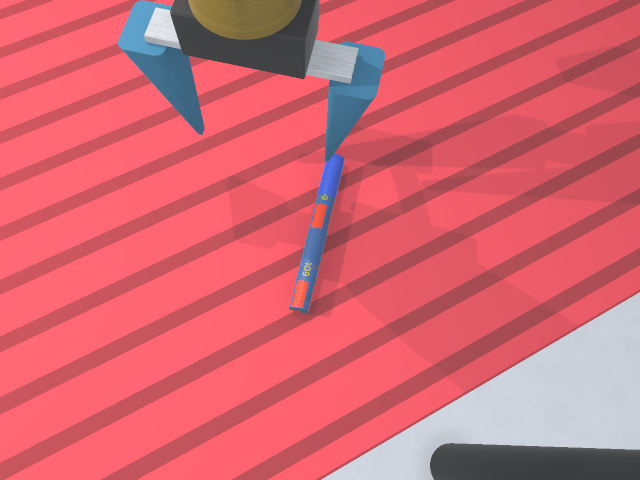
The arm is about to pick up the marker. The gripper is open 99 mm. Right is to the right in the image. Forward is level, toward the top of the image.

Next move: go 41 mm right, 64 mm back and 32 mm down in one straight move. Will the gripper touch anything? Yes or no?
No
